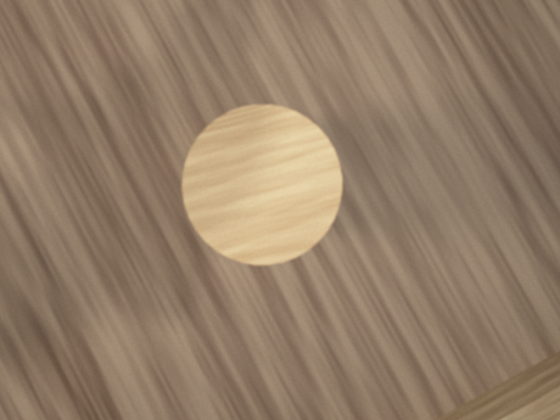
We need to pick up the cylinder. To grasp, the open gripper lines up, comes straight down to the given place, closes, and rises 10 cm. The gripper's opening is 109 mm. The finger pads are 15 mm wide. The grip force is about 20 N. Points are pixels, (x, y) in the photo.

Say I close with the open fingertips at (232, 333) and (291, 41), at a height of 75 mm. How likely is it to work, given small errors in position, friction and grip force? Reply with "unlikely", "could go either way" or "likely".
unlikely
